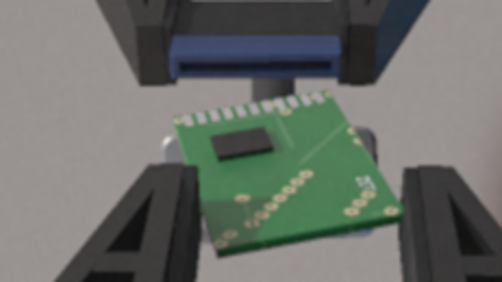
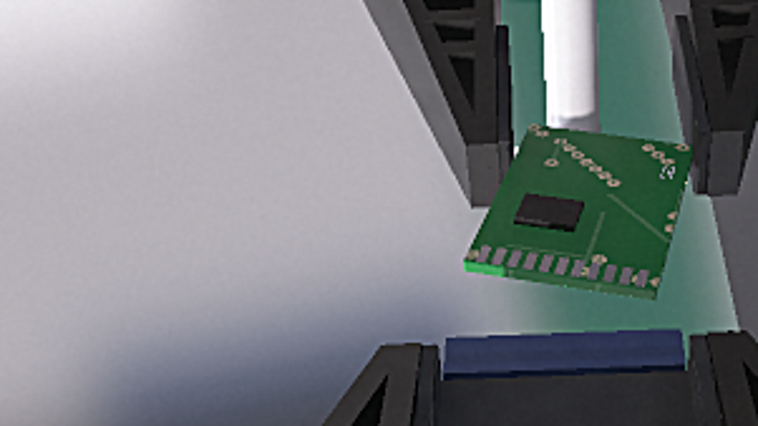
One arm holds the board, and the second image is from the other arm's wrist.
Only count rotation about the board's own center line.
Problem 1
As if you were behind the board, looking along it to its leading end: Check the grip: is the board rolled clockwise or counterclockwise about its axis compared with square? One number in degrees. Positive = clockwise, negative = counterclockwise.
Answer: -4.4

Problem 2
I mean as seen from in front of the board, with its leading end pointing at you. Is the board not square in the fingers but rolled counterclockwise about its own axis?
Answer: No

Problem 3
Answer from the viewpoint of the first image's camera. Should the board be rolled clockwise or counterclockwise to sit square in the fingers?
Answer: Clockwise

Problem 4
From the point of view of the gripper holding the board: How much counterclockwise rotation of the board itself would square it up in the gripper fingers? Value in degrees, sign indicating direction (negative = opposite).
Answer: -4.4

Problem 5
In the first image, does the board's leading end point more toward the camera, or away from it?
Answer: Away

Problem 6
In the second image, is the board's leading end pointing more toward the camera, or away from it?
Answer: Toward
